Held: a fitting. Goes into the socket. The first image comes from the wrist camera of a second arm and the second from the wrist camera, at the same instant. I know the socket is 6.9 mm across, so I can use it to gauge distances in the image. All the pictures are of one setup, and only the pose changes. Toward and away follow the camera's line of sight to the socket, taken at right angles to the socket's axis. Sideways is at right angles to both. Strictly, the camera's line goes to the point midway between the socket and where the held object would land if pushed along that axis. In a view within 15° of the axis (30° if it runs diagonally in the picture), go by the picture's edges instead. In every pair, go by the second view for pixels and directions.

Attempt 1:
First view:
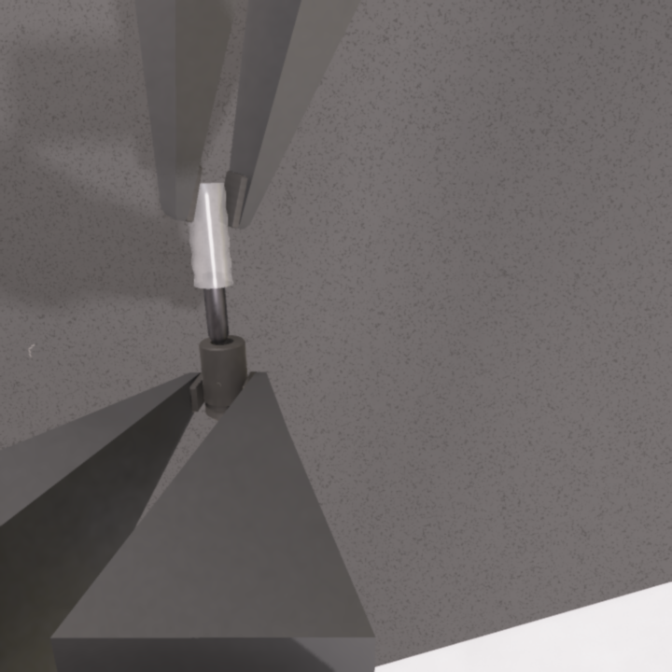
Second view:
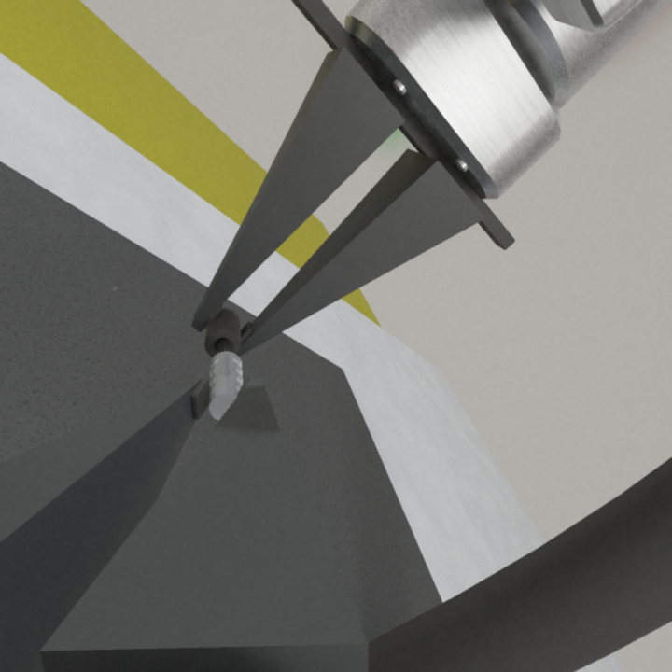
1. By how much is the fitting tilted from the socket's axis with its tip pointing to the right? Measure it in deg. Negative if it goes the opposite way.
-1
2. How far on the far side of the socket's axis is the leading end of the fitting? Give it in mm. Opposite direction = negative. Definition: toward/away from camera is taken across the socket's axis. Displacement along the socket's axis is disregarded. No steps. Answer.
-1.0
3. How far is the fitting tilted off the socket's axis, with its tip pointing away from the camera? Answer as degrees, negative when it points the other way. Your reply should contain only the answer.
0
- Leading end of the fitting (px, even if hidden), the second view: [226, 344]
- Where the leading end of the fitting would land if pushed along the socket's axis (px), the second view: [226, 343]
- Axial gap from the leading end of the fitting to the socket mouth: 0.7 mm

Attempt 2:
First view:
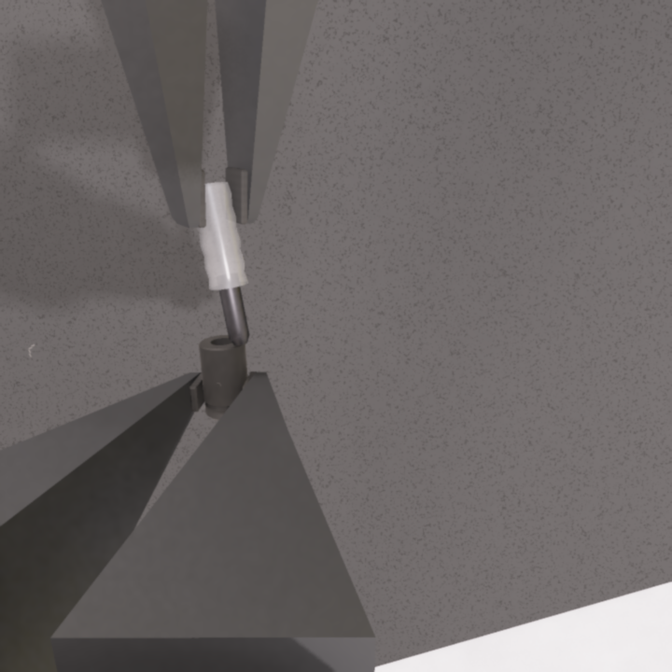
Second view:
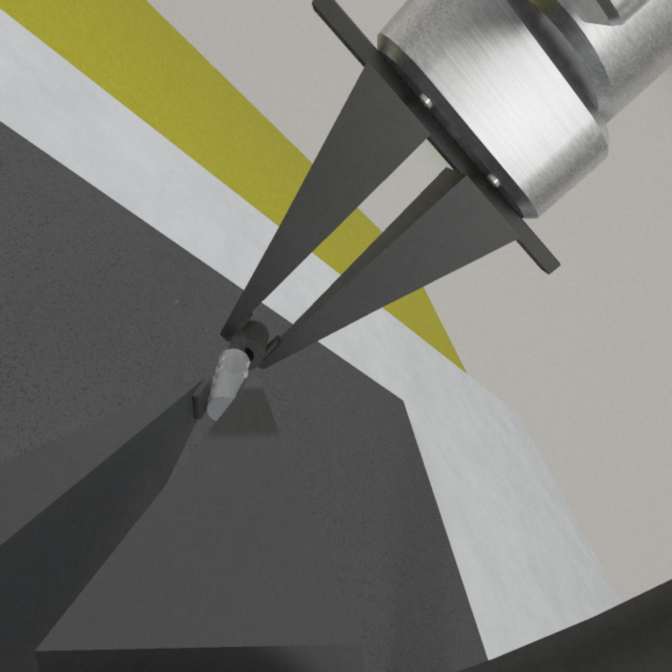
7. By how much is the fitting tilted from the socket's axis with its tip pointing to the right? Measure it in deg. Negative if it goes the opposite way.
-6
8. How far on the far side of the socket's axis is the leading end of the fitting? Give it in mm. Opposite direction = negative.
-6.1
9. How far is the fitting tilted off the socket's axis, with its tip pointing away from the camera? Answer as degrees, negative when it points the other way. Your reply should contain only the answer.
-5
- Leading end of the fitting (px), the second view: [239, 338]
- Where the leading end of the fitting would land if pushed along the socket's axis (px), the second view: [239, 337]
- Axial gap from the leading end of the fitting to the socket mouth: 0.8 mm

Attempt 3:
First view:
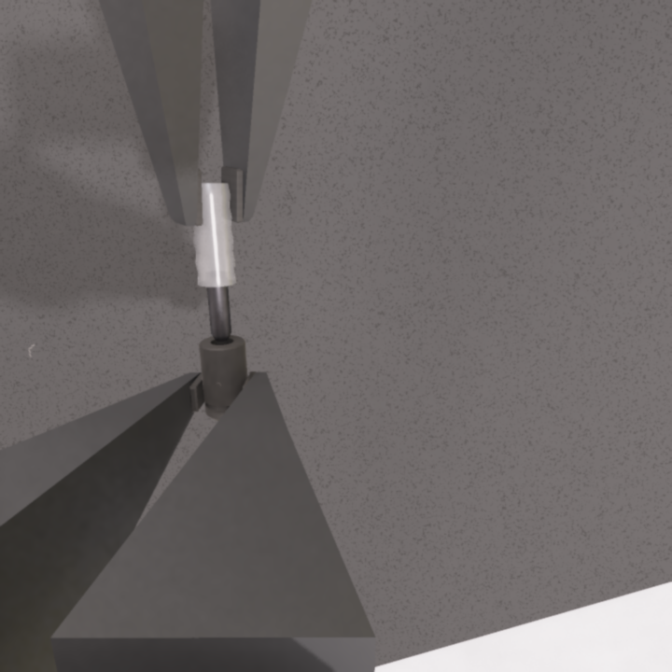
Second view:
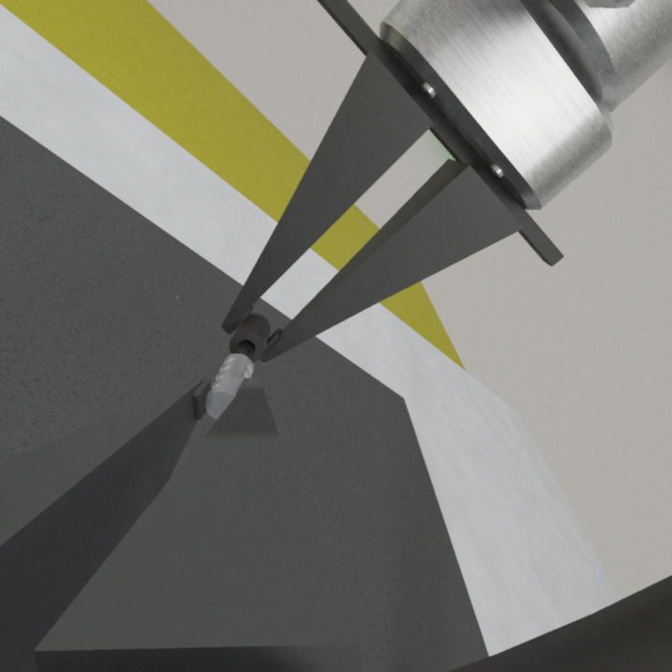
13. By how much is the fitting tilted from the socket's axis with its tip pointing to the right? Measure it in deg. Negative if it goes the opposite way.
0
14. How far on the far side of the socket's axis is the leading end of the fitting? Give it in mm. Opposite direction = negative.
0.0
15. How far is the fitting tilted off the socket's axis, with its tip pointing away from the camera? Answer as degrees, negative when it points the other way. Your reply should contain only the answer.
0
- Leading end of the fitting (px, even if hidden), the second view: [246, 348]
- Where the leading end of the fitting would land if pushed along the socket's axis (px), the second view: [246, 347]
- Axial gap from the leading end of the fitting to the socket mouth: 0.7 mm

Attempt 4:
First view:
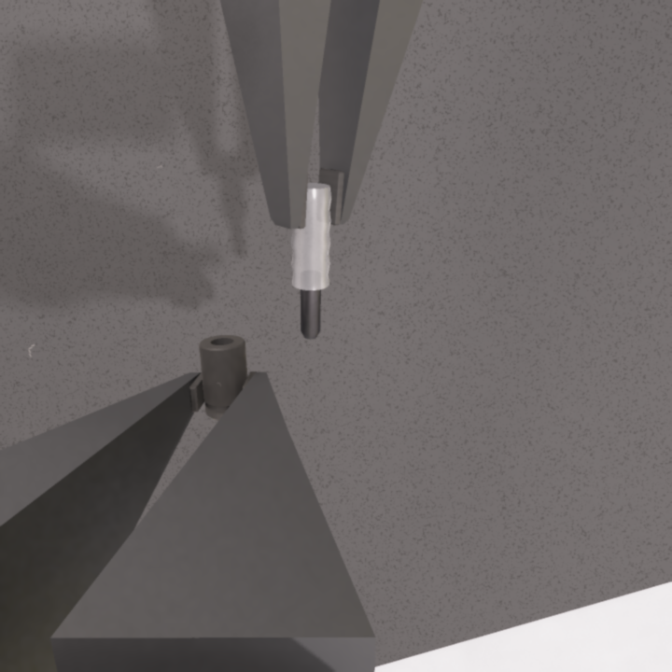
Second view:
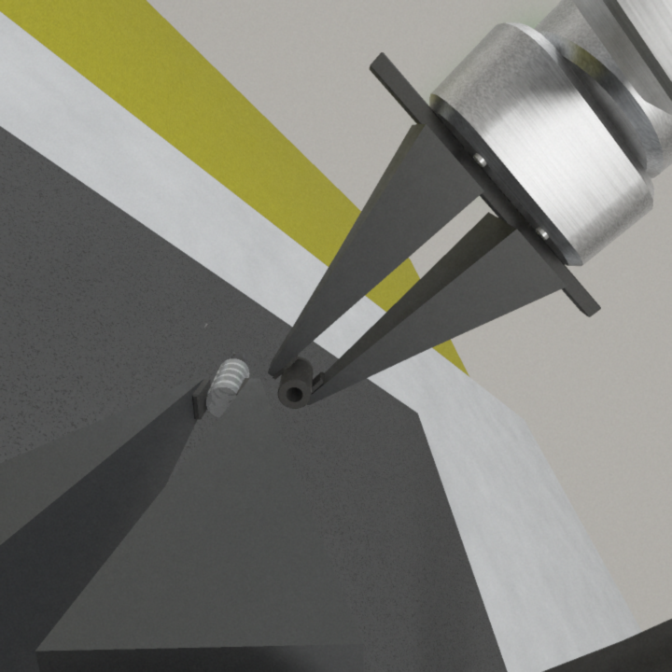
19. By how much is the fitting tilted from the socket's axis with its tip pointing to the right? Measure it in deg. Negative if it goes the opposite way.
-2
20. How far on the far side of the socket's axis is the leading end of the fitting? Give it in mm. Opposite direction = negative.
-9.5
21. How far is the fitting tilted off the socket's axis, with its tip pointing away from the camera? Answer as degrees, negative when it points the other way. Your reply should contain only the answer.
+8
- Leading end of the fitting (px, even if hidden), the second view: [239, 358]
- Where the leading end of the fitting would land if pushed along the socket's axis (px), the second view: [239, 358]
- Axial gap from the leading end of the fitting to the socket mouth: 0.4 mm

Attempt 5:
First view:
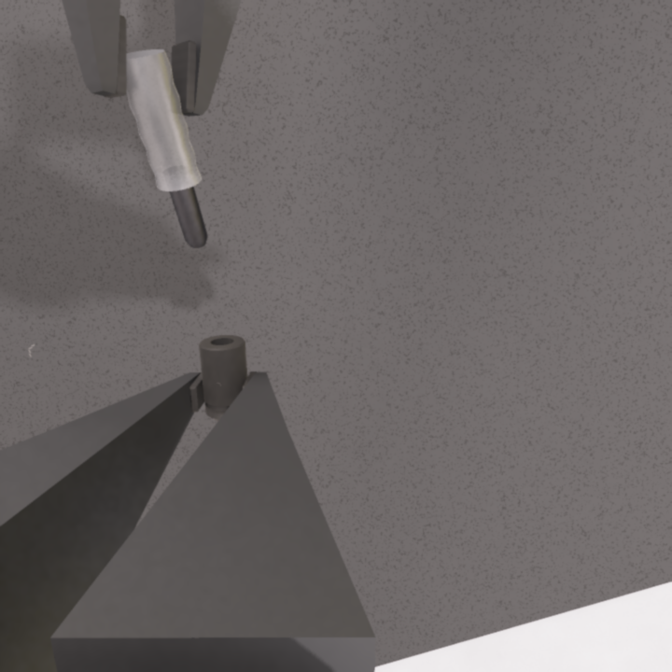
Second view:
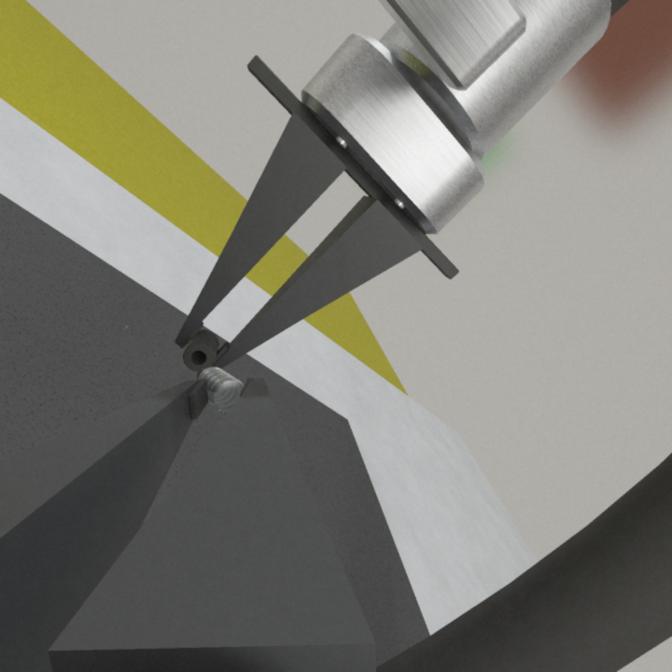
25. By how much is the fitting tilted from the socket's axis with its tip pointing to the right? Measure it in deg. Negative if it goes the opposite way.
-12
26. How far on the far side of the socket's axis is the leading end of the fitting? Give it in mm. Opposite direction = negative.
-5.4
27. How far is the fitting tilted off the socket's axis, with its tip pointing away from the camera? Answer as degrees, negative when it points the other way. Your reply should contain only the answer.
+18
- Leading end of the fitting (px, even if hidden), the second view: [204, 375]
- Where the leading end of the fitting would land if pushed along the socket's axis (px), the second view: [212, 350]
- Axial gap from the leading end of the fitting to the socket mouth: 29.7 mm
